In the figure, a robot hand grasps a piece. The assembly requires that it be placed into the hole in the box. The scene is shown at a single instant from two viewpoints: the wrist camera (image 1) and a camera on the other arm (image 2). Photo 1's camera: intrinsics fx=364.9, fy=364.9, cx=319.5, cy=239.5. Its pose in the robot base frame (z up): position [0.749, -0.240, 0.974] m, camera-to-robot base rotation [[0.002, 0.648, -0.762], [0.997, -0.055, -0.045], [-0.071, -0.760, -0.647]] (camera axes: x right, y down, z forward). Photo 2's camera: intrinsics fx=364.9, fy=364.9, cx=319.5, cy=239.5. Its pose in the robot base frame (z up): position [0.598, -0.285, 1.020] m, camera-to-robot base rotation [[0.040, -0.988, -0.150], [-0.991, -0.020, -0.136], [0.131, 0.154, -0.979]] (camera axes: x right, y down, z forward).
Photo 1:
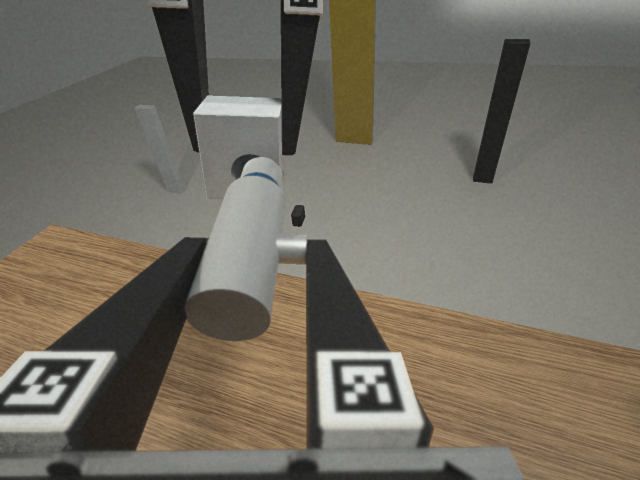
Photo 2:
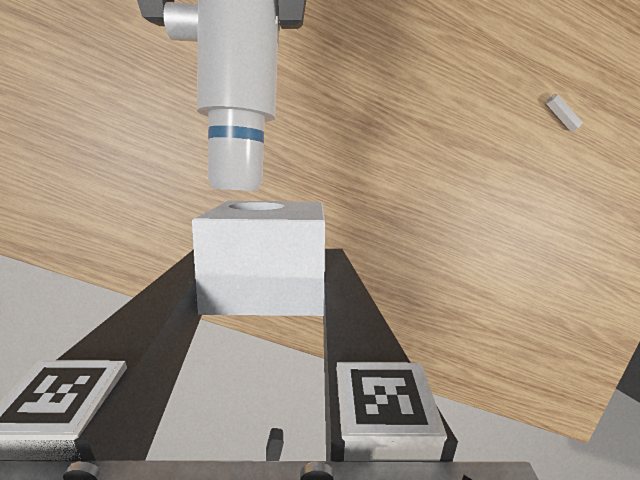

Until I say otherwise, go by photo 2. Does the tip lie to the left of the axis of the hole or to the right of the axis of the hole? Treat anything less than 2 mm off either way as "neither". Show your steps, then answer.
Tip at (235, 189), hole at (257, 205)
Gap along the axis ≈ 6.2 mm
Pushed straight in, it lands at (236, 207)
Its miss has a component of 21.1 px to the left
Scale that way ≈ 2.83 px/mm
Offset = 21.1 / 2.83 = 7.5 mm
Answer: left

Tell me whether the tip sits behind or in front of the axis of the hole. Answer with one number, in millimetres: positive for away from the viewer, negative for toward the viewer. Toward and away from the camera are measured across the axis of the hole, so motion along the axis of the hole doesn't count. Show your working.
Photo 2: tip at (235, 189), hole at (257, 205)
Photo 1: tip at (263, 171), hole at (251, 173)
Let g be the gap along the axis, d the offset away from photo 2's camera, and s the offset to the right in photo 2
s ≈ -7.4 mm
In photo 2 it looks 5.7 mm out along the axis: 0.99 g + 0.14 d = 5.7
In photo 1 it looks -2.6 mm out along the axis: 0.45 g + 0.79 d + 0.42 s = -2.6
Solving: g = 6.2 mm, d = -2.9 mm
Answer: -2.9

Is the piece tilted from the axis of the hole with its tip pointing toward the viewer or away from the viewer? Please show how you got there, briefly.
If it were straight, the piece would be seen about 85° from end-on
It's seen about 90° from end-on
Its back end leans 90 - 85 = 5° away from the viewer, so its tip points toward the viewer
Answer: toward

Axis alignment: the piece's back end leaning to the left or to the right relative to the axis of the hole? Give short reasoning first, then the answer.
Tip at (235, 189)
50 mm back along its center line: (238, 38)
If it were straight, that would be at (229, 32)
The difference has a component of 8.8 px to the right
At about 3.15 px/mm, that's 8.8 / 3.15 = 2.8 mm
Its back end leans asin(2.8 / 50) = 3° that way, so its tip points to the left
Answer: right
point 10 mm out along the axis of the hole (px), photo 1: (249, 182)
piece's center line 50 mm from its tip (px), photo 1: (246, 240)
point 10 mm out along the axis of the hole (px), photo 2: (256, 178)
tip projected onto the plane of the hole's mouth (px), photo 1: (264, 165)

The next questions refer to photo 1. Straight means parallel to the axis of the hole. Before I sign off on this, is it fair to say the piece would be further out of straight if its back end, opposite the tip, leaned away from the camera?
Yes

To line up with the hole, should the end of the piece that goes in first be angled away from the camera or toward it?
away
